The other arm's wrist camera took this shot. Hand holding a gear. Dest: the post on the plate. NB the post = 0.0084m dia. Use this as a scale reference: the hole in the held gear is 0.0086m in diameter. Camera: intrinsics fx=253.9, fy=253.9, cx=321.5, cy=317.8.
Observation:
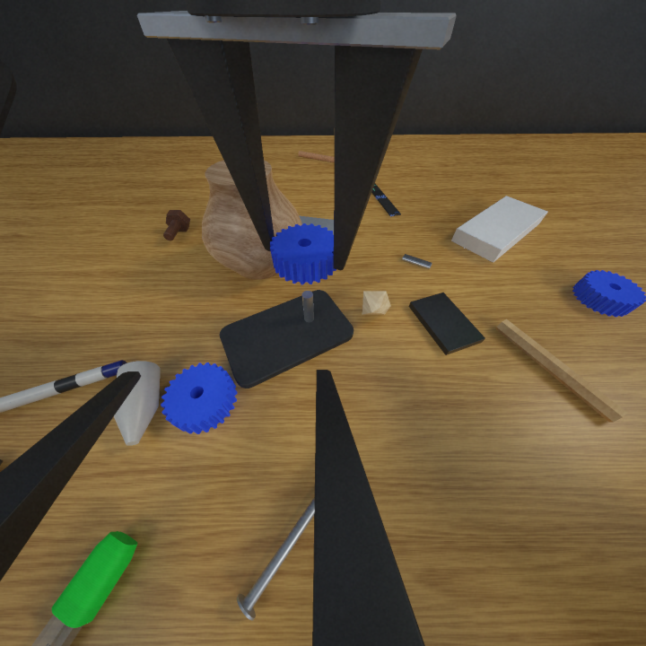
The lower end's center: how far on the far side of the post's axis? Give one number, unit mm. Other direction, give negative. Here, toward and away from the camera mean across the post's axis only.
4.5
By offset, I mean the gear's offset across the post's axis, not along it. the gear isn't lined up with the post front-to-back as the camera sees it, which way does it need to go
forward, toward the camera
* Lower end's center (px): [306, 262]
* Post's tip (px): [307, 294]
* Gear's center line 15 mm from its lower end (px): [304, 243]
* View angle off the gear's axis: 51 degrees
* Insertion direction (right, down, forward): [0.01, 0.62, 0.79]
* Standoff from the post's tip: 27.4 mm
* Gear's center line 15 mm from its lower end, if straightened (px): [304, 243]
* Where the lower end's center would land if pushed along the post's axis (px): [307, 290]
